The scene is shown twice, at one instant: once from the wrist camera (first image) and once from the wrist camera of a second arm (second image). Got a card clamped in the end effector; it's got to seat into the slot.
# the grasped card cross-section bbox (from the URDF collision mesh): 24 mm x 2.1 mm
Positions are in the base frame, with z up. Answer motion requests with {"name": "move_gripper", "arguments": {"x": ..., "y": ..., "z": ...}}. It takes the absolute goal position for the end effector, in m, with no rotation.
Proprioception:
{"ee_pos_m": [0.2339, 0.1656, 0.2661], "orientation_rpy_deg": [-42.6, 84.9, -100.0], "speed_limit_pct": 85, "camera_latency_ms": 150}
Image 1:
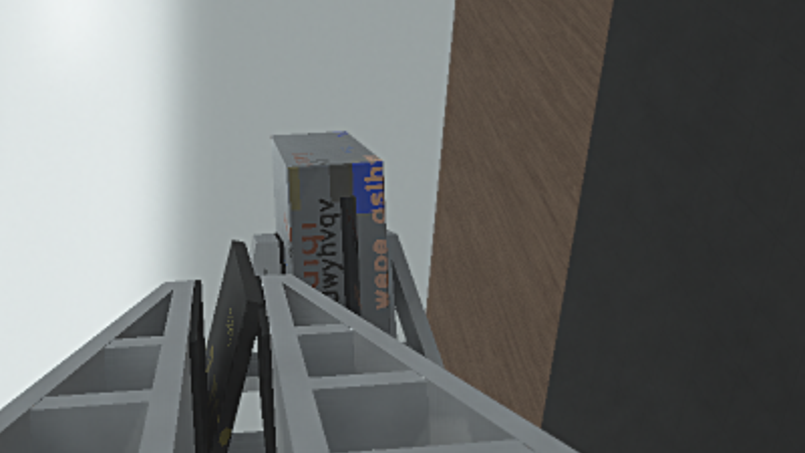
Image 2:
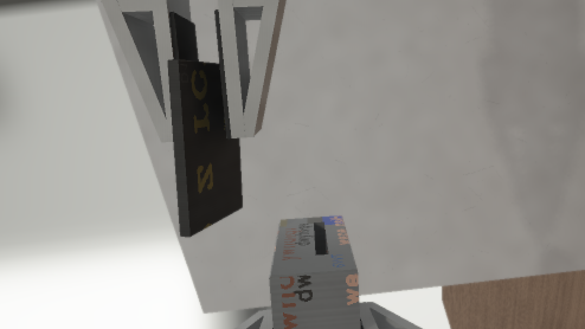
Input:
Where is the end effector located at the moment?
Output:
[0.2339, 0.1656, 0.2661]
